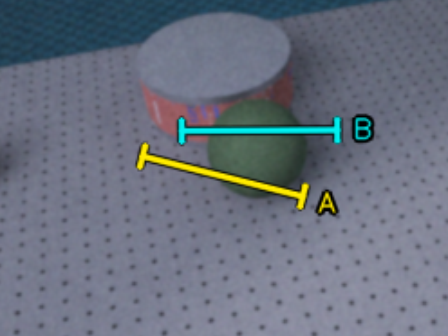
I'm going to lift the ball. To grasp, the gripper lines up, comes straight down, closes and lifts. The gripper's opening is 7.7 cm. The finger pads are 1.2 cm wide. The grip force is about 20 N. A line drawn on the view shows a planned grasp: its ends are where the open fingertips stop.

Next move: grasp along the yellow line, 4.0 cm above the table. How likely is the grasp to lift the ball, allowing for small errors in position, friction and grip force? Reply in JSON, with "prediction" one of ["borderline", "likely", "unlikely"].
{"prediction": "unlikely"}
